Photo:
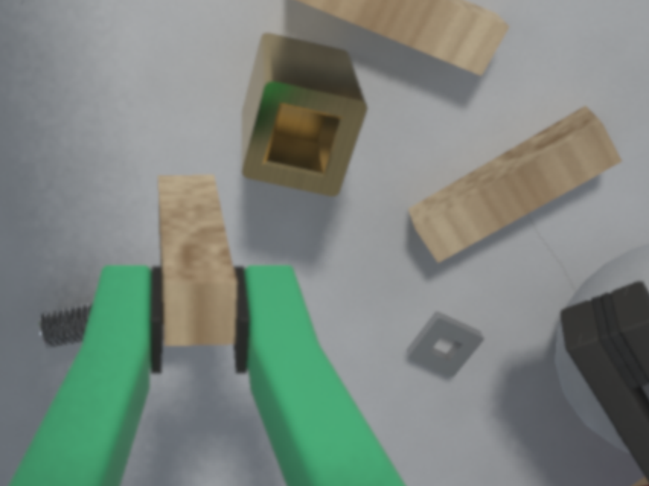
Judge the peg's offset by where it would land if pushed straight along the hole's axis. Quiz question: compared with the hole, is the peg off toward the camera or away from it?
Away from it
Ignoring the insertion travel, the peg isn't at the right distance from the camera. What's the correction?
Bring it closer to the camera.
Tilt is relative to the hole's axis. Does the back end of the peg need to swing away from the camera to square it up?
Yes
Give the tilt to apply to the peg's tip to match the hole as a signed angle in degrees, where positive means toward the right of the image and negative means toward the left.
+6°
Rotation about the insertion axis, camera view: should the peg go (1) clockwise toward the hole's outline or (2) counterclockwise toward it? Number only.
1
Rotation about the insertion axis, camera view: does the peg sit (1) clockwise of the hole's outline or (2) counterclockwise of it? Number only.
2
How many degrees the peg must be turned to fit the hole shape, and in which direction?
12° clockwise
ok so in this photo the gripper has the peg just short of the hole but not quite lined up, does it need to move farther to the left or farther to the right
farther to the right
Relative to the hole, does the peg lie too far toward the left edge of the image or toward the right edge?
It lies too far toward the left edge.
